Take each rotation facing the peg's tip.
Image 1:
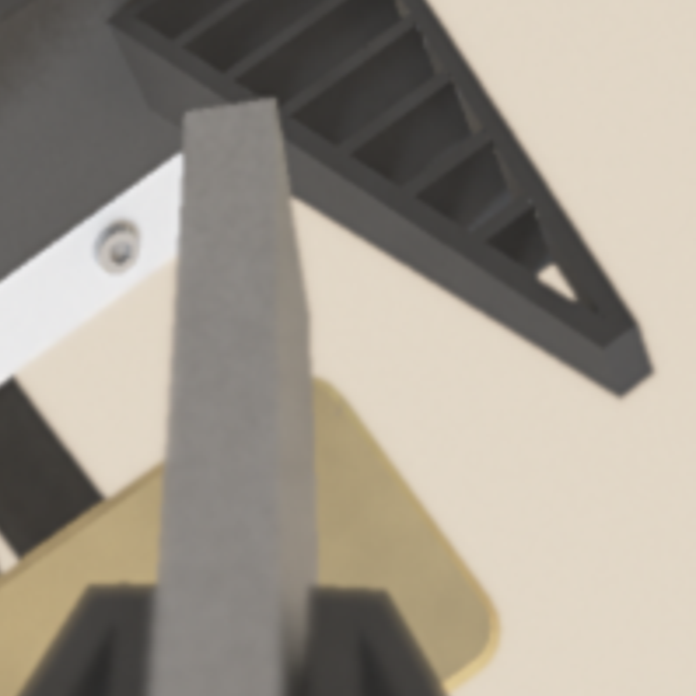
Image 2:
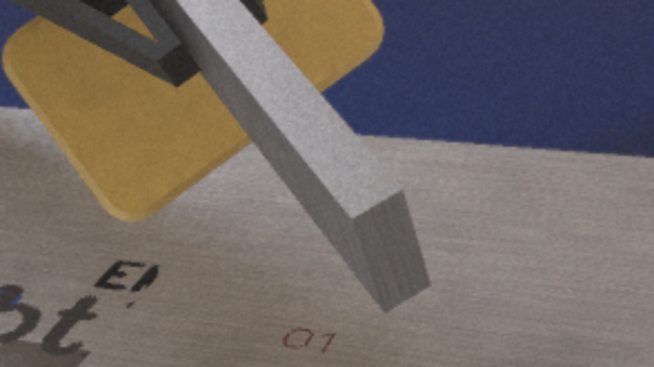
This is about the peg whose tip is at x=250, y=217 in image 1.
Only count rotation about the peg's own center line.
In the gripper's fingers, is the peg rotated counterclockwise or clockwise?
Clockwise
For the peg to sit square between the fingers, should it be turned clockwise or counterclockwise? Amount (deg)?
Counterclockwise, 10°
